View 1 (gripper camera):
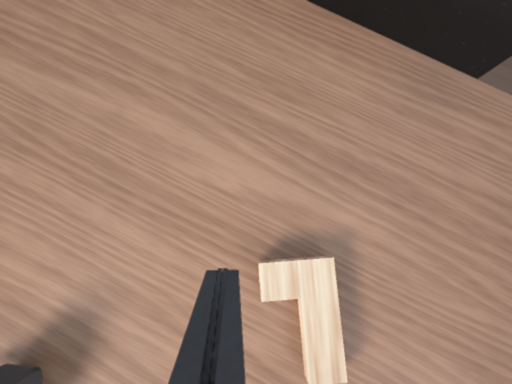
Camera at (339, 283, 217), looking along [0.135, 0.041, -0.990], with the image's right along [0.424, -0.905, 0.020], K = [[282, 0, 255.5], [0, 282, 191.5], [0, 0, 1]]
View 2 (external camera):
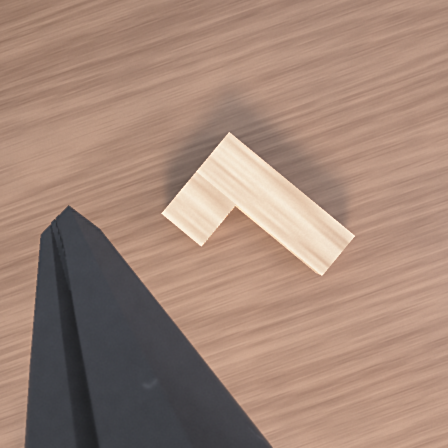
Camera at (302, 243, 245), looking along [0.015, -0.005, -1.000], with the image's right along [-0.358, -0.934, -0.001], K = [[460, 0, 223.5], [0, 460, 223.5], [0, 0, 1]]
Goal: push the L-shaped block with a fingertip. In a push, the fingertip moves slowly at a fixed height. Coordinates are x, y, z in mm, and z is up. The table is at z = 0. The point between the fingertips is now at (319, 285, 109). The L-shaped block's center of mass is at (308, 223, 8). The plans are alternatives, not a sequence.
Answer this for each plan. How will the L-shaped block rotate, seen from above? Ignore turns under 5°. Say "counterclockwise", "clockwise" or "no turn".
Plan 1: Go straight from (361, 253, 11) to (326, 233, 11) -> no turn
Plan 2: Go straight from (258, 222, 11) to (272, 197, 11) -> counterclockwise
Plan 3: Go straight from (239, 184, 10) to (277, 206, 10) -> no turn
